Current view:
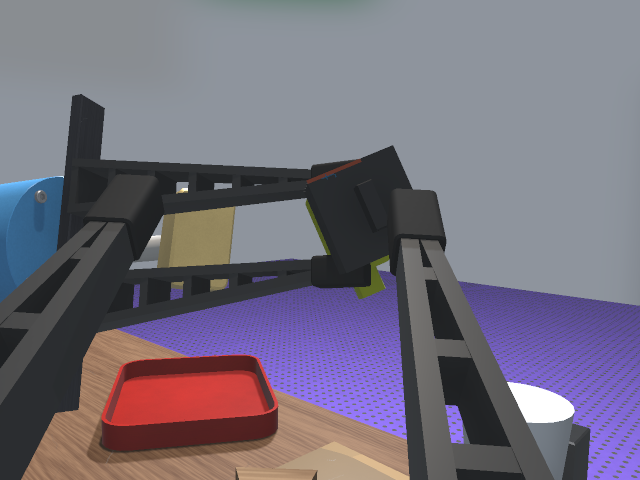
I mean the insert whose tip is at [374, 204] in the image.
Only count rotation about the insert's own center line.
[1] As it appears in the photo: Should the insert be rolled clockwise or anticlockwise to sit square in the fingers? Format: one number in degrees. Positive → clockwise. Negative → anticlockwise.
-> 23.8
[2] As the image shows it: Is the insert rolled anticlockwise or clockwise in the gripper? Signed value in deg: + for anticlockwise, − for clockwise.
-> 23.8
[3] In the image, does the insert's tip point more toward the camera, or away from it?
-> Toward
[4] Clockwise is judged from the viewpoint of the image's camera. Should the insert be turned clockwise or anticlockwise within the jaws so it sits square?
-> Clockwise
